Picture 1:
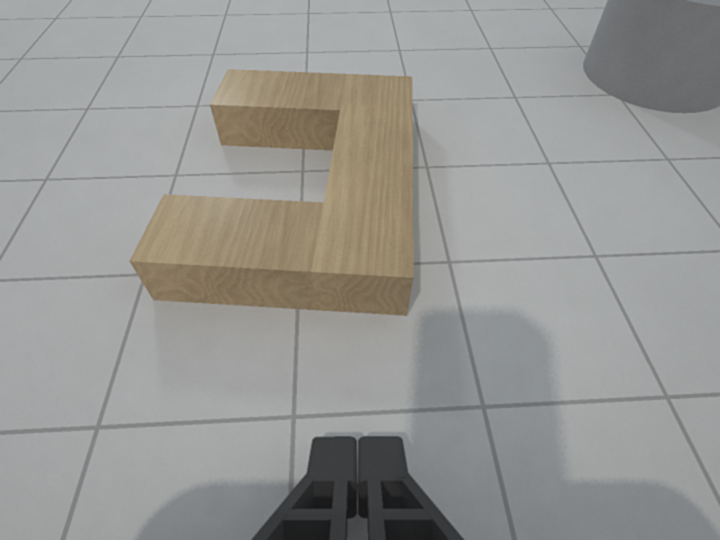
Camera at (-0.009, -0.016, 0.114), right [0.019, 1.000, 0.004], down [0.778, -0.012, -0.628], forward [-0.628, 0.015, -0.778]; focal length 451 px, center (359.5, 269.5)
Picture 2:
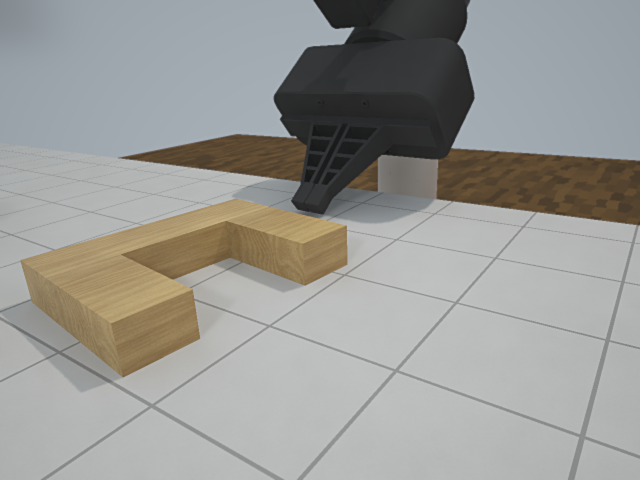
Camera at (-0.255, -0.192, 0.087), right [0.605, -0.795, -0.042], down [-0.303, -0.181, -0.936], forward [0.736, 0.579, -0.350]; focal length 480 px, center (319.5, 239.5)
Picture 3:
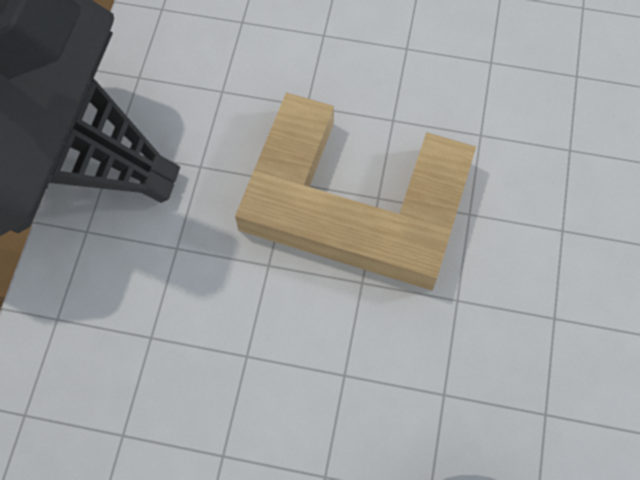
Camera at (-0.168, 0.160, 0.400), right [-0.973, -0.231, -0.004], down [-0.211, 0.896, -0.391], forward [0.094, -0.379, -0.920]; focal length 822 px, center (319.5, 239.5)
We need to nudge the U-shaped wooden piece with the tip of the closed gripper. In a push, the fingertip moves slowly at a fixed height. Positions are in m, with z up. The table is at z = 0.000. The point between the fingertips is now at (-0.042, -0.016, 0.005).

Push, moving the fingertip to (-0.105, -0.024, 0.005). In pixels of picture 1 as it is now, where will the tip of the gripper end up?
(329, 250)

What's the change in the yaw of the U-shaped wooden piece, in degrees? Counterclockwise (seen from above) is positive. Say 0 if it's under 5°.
0
